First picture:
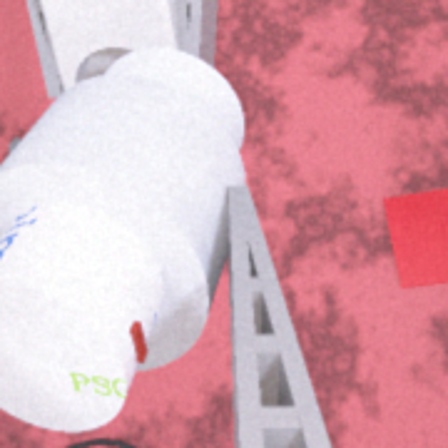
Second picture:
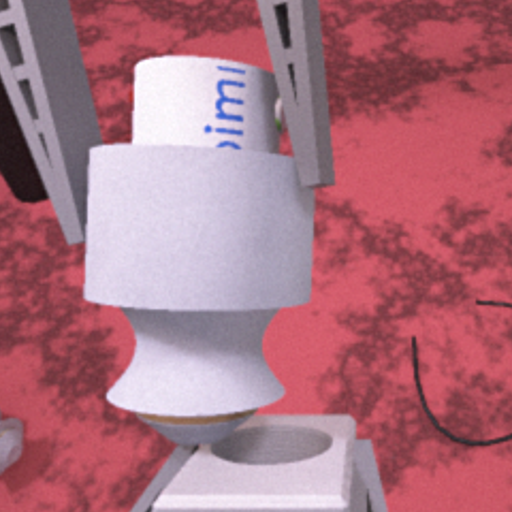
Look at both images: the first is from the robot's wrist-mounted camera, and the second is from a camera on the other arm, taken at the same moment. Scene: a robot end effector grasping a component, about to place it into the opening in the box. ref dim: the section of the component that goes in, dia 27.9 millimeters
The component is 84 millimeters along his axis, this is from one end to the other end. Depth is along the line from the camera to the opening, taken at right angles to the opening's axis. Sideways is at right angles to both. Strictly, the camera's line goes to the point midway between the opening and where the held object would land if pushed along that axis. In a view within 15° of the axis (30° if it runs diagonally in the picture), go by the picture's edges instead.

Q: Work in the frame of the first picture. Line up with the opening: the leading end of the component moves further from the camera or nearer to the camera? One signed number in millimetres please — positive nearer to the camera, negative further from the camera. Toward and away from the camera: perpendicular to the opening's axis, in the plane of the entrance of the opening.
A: -9.9
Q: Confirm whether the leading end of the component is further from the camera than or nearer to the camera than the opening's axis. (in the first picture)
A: Nearer
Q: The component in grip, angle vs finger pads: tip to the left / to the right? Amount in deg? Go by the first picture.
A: Right, 15.1°
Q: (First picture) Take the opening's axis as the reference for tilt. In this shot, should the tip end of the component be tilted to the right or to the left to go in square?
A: It should be tilted to the left.
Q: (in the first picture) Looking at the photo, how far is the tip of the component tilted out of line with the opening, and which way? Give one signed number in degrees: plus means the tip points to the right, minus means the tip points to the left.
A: 2.1°
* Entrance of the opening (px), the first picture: (122, 92)
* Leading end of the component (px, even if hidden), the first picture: (180, 95)
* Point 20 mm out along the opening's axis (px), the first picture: (96, 133)
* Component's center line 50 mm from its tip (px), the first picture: (111, 220)
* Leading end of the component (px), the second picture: (197, 435)
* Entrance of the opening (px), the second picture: (272, 443)
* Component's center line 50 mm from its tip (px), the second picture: (205, 224)
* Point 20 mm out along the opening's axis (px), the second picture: (272, 358)
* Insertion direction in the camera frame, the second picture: [0.00, 1.00, 0.01]
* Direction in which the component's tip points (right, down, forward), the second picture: [-0.04, 1.00, 0.01]
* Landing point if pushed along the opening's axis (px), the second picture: (197, 442)
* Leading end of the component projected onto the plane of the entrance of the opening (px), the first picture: (182, 91)
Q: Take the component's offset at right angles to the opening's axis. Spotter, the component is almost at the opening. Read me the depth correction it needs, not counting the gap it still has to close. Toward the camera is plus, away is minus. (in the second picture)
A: +4.0 mm
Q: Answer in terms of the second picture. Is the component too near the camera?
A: No
